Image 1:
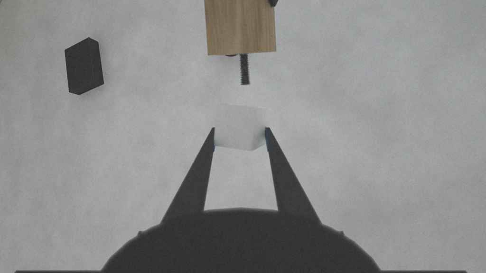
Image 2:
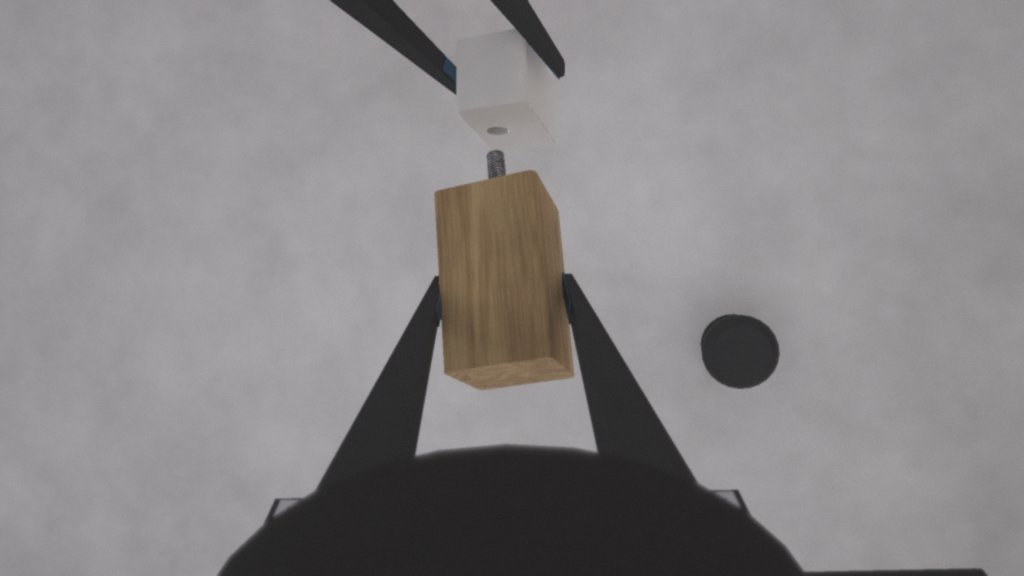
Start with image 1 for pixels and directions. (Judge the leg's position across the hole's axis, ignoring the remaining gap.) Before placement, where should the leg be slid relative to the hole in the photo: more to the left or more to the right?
It should be slid more to the right.
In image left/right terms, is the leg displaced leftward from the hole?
Yes
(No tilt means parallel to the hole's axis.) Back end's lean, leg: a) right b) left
b
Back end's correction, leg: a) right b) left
a
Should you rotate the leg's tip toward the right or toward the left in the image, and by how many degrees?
Toward the left, 9°
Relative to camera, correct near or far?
Far
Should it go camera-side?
No.
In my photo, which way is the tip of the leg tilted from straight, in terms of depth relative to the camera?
Away from the camera
